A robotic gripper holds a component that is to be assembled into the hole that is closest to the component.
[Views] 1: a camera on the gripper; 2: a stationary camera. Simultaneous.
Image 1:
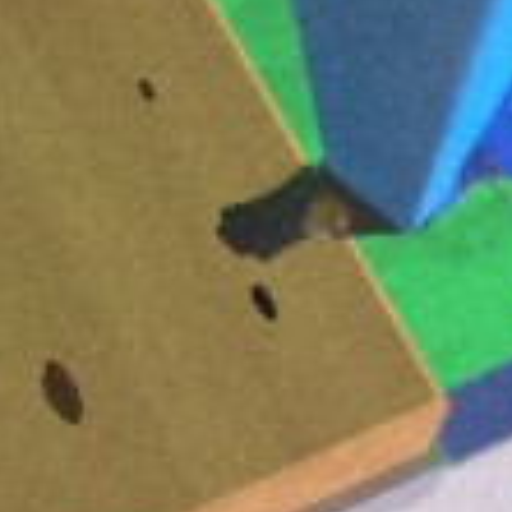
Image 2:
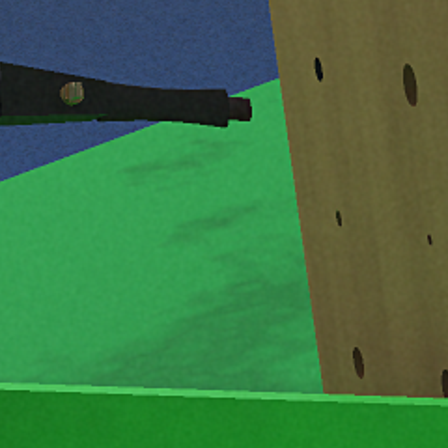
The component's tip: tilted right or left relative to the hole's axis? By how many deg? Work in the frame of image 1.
Left, 16 degrees

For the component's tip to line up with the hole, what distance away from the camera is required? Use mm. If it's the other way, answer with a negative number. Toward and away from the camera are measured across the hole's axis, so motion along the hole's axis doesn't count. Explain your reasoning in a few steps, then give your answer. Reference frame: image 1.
Image 1: tip at (230, 241), hole at (263, 302)
Image 2: tip at (249, 109), hole at (318, 69)
Let g be the gap along the axis, d the offset away from image 1's camera, and s the offset to the right in image 1
s ≈ -4.4 mm
In image 1 it looks 4.8 mm out along the axis: 0.39 g + 0.92 d + 0.03 s = 4.8
In image 2 it looks 12.4 mm out along the axis: 0.8 g + 0.51 d + 0.31 s = 12.4
Solving: g = 18.9 mm, d = -2.6 mm
Final answer: 2.6

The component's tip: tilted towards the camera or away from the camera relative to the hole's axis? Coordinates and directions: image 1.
Away

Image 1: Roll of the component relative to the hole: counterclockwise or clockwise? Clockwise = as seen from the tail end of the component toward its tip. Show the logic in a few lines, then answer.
Across its tip, its midline runs from (217, 226) to (244, 256)
Matched to the hole, that would run from (222, 222) to (238, 260)
So it's rolled about 21° counterclockwise
Final answer: Counterclockwise

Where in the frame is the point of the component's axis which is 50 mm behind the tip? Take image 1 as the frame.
(448, 142)

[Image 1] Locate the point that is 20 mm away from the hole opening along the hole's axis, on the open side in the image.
(283, 220)

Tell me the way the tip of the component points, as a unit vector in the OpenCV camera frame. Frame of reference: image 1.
[-0.22, 0.16, 0.96]

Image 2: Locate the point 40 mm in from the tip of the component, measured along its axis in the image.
(17, 96)

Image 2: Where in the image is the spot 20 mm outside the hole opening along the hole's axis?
(223, 104)

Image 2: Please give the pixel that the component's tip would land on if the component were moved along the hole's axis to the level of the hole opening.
(338, 76)

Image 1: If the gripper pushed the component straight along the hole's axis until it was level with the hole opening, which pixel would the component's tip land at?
(216, 316)
